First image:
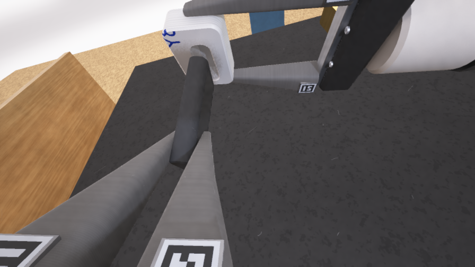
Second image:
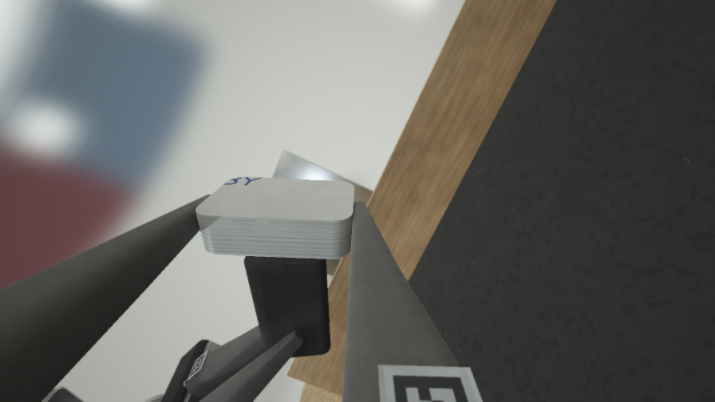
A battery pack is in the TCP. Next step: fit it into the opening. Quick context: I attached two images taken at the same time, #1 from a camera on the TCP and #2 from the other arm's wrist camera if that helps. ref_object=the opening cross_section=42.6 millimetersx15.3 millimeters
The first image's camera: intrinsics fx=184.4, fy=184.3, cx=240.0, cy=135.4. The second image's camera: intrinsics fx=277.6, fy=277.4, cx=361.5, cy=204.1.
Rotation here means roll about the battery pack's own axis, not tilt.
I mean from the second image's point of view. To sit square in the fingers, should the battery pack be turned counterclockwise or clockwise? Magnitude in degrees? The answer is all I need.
1.7° counterclockwise
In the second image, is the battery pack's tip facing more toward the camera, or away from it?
Toward
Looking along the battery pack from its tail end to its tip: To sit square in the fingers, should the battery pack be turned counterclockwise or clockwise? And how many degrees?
1.7° clockwise
